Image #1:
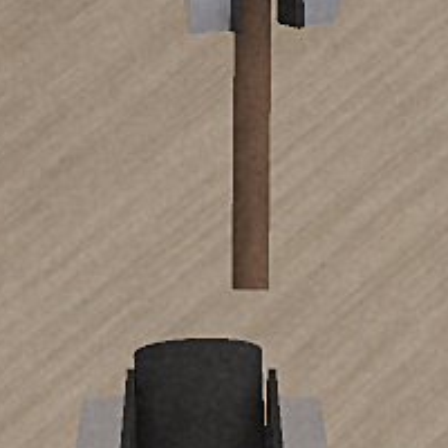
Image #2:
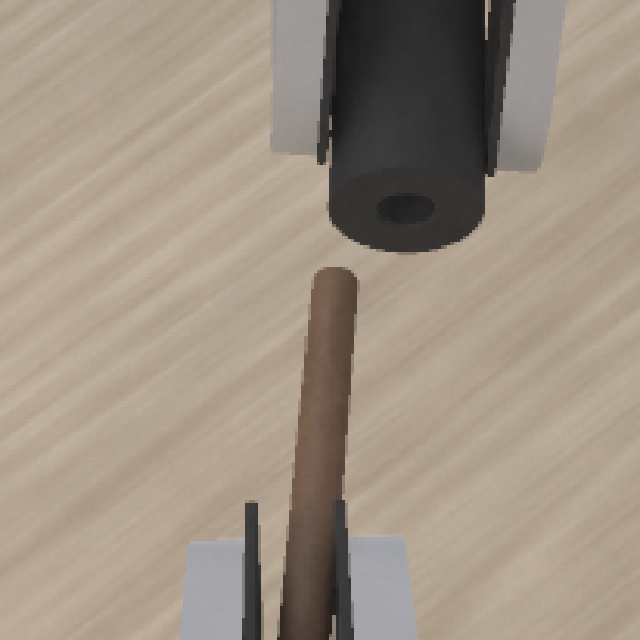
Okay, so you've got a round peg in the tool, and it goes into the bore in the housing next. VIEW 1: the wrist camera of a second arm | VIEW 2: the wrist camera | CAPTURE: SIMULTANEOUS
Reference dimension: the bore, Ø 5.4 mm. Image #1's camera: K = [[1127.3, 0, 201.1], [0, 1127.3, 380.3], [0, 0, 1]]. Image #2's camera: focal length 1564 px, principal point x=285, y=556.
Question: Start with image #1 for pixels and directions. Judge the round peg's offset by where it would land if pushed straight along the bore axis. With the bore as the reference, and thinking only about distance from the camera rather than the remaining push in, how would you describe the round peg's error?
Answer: Further from the camera than the target

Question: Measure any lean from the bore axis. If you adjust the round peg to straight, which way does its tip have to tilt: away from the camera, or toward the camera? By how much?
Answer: Toward the camera, 12 degrees

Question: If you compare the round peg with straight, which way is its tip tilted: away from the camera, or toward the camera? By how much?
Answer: Away from the camera, 12 degrees

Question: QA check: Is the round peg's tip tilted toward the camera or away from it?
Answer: The tip is tilted 12° away from the camera.

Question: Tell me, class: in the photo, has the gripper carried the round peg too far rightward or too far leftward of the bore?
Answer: It has carried it too far rightward.

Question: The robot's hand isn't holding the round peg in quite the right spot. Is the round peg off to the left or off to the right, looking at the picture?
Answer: It's off to the right.

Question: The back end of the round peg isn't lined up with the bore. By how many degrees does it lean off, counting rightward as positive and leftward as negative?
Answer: +3°

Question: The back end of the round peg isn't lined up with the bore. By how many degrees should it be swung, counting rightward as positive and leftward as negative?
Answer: -3°

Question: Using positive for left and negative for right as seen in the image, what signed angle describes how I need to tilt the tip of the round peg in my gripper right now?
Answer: -3°
